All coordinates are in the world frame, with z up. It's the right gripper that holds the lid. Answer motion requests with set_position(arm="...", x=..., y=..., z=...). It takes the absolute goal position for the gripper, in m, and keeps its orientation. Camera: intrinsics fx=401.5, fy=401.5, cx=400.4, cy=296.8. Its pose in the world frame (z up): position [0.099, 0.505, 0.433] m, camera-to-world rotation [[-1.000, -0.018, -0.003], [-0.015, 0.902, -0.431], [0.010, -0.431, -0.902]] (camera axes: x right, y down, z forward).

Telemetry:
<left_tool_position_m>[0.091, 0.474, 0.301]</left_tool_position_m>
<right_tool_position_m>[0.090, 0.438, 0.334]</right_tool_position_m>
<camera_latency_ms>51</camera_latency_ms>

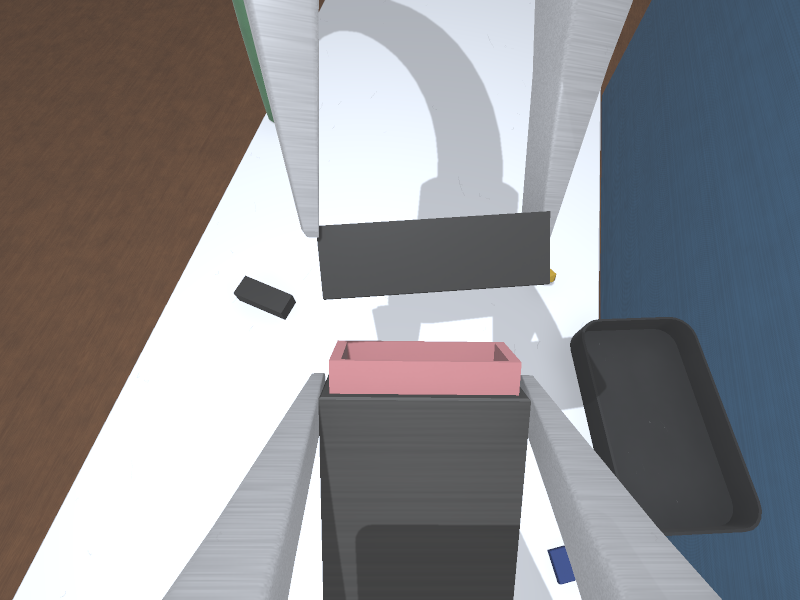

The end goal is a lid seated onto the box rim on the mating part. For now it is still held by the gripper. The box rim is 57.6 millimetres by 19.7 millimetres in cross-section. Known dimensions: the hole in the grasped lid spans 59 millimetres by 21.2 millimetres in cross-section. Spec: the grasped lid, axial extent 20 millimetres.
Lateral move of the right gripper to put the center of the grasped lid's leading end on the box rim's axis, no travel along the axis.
set_position(arm="right", x=0.092, y=0.437, z=0.332)
